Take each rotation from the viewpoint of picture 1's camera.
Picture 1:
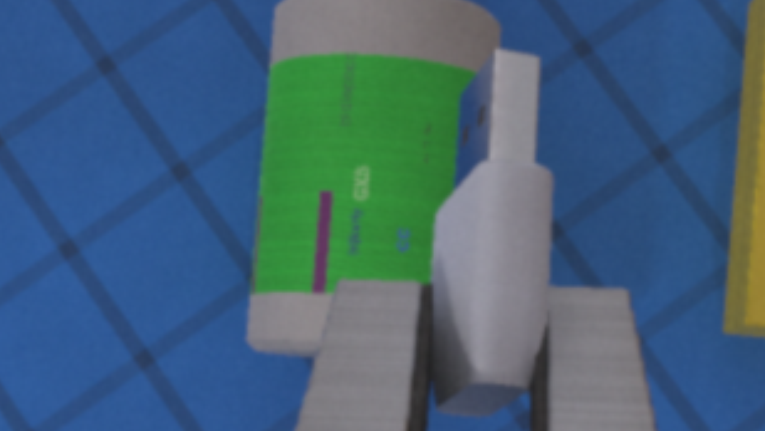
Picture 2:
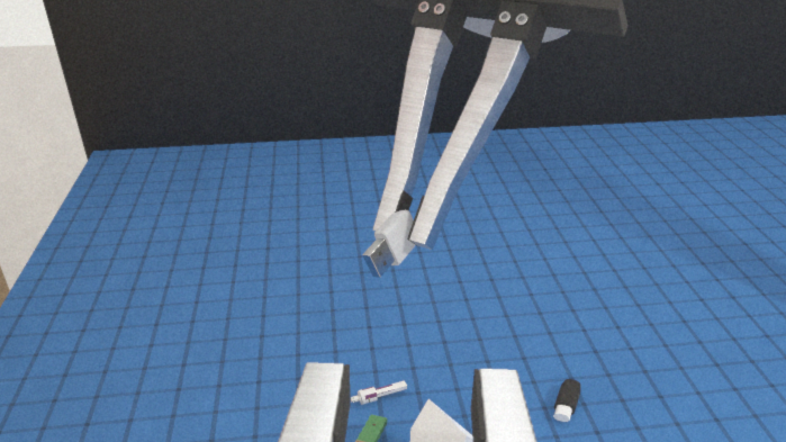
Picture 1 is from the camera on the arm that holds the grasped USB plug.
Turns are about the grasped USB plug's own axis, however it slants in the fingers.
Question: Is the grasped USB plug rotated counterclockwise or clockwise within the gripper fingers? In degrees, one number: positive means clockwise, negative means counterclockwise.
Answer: 16
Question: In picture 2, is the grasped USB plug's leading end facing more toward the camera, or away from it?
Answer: toward
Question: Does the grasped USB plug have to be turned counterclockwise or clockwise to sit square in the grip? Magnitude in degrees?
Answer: counterclockwise, 16°
